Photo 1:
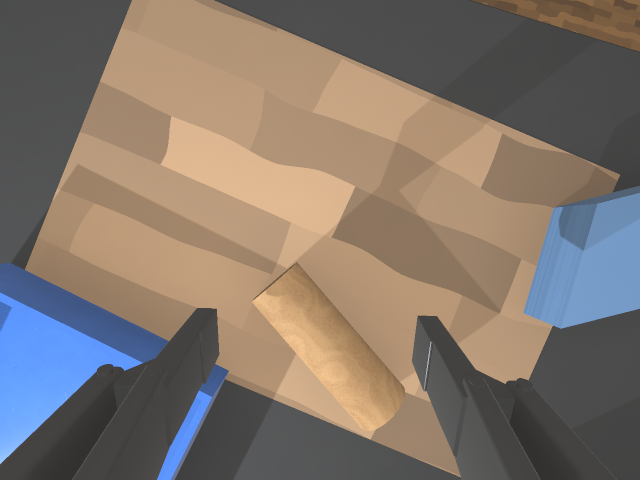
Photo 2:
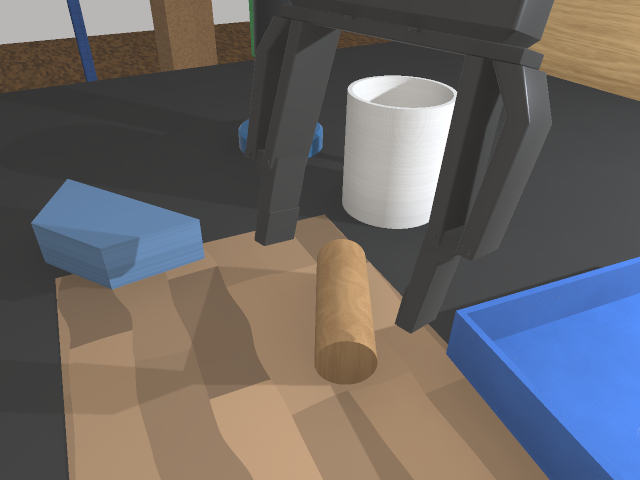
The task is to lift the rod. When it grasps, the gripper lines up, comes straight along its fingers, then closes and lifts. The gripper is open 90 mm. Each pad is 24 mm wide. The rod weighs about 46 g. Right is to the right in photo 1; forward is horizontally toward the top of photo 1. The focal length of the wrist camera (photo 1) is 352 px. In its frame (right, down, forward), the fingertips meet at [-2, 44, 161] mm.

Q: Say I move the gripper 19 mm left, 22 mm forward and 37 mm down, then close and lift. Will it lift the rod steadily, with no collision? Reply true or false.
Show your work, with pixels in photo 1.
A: Open fingertips: [203, 273] and [364, 279]
Their height above the table: 13 mm
Way in: clear.
The fingers overlap it by 23 mm from their tips.
They meet a corner or a slope.
That's too steep for friction to hold.
Answer: false

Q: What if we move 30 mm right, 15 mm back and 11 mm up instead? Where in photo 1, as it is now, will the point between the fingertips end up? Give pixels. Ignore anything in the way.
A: [386, 377]

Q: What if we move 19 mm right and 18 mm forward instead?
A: [357, 296]
